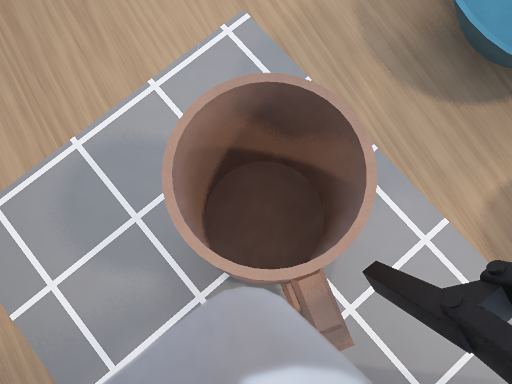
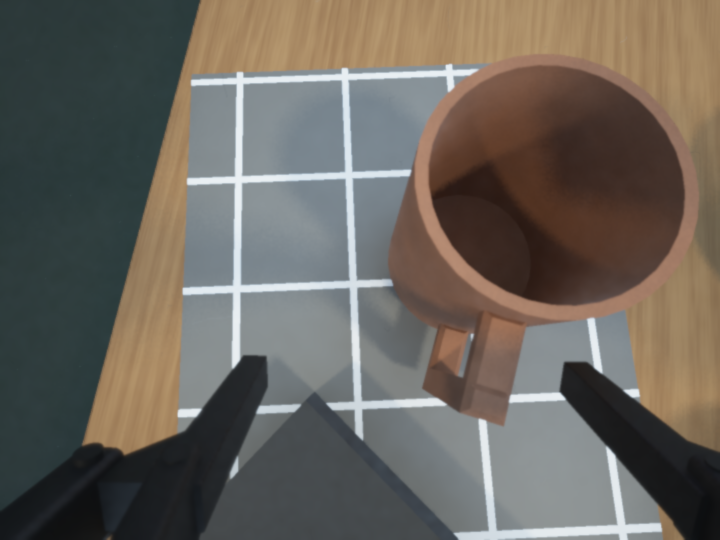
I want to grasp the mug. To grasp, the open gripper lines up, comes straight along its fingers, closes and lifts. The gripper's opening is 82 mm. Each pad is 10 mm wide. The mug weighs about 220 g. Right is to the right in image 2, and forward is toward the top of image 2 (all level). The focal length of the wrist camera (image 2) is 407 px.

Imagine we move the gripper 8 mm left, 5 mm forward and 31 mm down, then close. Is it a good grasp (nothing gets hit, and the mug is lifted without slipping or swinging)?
Yes
